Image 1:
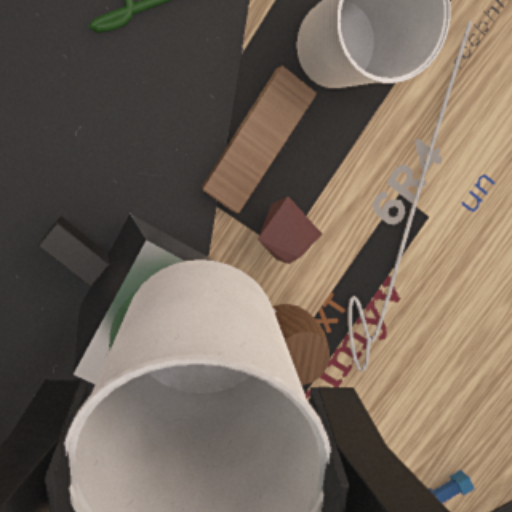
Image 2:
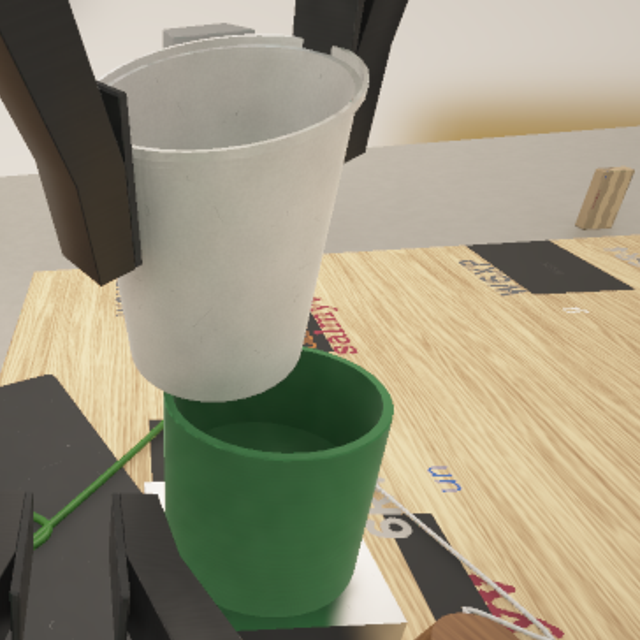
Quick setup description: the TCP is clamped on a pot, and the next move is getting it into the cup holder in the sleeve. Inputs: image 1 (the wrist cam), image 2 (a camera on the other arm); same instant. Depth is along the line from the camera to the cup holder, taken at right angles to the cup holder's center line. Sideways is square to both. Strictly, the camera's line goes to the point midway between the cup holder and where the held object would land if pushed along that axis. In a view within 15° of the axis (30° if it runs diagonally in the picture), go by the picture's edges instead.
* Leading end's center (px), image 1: [200, 330]
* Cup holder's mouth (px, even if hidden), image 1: [198, 392]
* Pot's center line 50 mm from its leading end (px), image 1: [198, 413]
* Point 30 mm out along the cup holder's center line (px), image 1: [214, 428]
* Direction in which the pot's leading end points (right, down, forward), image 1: [0.02, -0.43, 0.90]
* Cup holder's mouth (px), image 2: [273, 392]
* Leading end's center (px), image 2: [213, 341]
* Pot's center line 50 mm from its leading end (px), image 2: [215, 192]
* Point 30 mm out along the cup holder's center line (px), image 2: [284, 295]
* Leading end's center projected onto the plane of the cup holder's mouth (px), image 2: [212, 359]
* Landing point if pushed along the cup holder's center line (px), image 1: [197, 325]

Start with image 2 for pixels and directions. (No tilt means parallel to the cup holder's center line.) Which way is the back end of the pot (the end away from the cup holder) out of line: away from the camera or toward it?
Toward it

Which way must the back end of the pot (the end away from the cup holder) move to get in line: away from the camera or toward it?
Away from the camera

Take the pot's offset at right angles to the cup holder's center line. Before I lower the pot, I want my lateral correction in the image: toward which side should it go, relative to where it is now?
The right.

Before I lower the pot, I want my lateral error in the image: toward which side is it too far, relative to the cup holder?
The left.

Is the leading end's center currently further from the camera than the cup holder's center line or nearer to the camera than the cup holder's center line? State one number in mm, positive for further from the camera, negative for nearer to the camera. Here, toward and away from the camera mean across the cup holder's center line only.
18
